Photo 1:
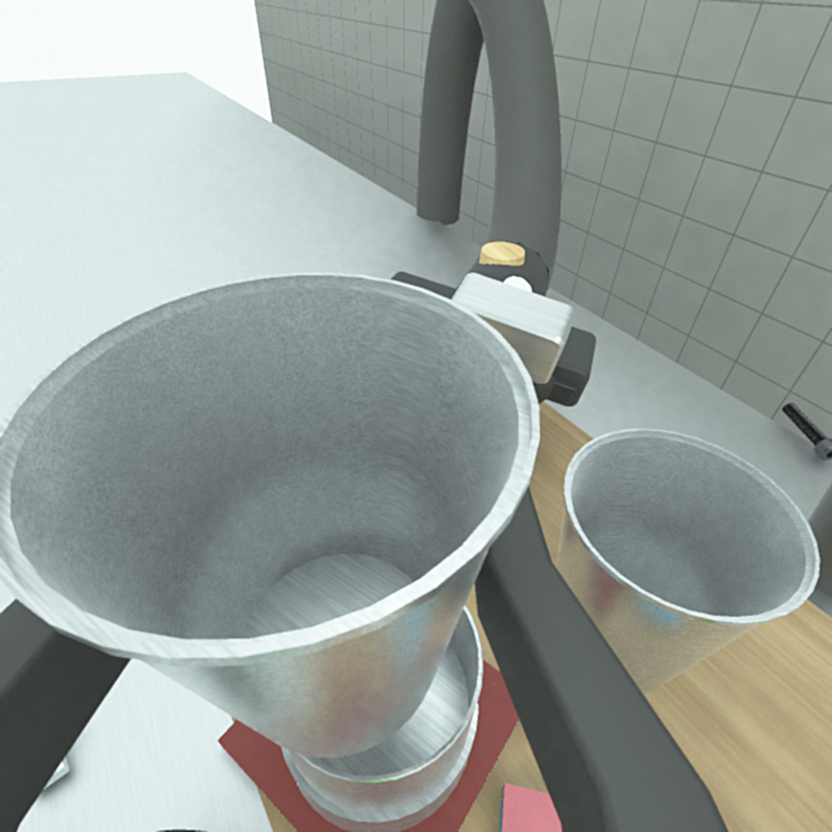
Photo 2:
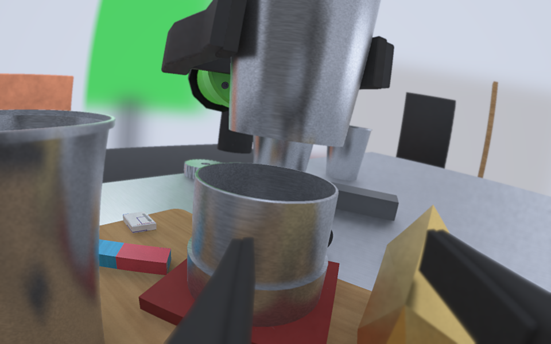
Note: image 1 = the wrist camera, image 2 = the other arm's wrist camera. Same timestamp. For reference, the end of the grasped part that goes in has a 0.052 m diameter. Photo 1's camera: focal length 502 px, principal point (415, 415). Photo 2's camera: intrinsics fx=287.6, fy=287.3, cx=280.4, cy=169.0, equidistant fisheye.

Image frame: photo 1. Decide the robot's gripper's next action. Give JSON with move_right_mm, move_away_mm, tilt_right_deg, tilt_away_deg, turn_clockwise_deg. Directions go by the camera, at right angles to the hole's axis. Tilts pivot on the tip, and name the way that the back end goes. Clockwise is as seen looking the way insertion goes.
{"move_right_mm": 9.3, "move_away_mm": 3.1, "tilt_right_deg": 2, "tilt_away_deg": 1, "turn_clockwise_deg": 0}
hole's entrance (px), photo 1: (375, 652)
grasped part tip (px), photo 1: (339, 640)
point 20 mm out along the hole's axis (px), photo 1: (373, 619)
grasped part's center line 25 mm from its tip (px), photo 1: (328, 593)
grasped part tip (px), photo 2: (286, 136)
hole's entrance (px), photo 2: (267, 178)
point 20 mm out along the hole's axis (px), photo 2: (273, 132)
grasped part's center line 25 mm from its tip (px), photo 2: (294, 82)
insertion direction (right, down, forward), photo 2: [-0.13, 0.97, 0.20]
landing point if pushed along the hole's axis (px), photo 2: (280, 176)
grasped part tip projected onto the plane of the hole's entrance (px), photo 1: (344, 669)
